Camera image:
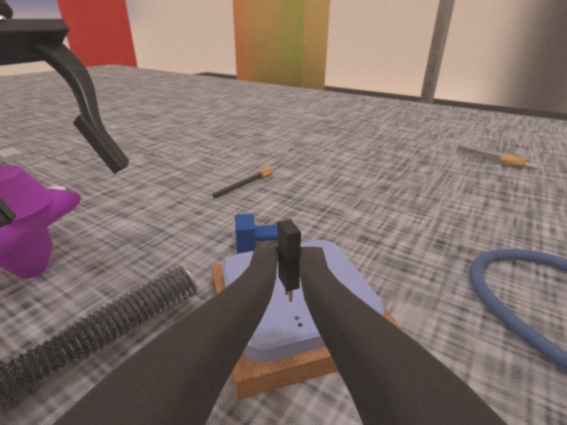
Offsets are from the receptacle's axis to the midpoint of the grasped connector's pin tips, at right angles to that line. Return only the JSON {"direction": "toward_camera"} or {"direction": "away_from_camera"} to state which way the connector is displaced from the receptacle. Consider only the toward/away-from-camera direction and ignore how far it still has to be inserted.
{"direction": "toward_camera"}
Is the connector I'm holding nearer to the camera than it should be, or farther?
It's nearer than it should be.
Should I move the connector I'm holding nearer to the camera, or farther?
I should move it farther.
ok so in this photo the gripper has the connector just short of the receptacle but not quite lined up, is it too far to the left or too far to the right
too far to the left
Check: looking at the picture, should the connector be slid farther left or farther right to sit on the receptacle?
Farther right
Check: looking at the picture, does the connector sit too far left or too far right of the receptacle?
Too far left
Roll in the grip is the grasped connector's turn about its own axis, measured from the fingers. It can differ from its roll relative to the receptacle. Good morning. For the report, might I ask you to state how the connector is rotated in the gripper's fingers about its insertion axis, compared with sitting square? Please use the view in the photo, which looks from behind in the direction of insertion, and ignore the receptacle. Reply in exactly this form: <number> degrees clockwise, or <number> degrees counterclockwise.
23 degrees counterclockwise
